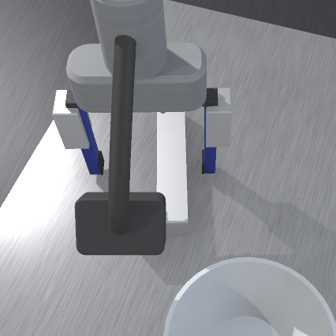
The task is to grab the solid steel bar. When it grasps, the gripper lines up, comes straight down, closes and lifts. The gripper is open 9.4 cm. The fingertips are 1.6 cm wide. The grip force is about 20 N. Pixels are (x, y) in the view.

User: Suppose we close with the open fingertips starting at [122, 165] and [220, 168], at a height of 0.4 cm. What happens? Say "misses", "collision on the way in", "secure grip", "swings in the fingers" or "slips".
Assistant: secure grip
